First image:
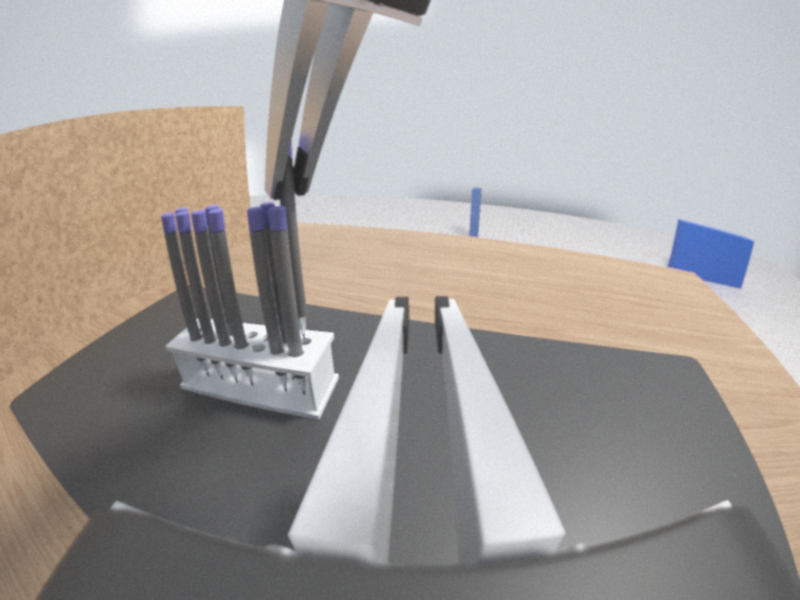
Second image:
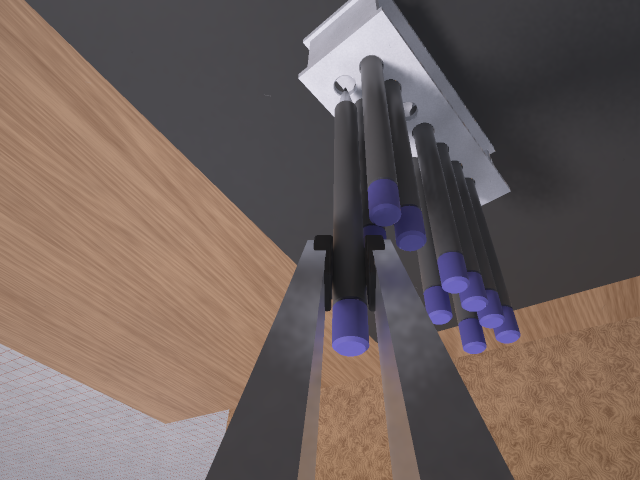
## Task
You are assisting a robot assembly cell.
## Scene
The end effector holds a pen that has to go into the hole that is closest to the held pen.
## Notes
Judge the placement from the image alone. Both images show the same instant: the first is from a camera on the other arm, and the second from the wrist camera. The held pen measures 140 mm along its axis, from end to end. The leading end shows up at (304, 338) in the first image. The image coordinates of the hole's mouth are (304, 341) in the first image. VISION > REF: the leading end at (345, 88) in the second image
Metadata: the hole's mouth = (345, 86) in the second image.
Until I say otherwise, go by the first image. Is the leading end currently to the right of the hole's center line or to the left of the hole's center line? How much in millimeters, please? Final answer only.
0 mm
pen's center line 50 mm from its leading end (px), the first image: (295, 274)
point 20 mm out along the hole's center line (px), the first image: (300, 317)
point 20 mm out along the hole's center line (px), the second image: (345, 108)
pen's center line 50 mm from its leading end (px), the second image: (346, 150)
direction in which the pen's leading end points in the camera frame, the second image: [0.03, -0.73, 0.68]
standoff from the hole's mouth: 2 mm
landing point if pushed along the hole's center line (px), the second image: (345, 85)
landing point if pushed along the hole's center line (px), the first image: (304, 341)
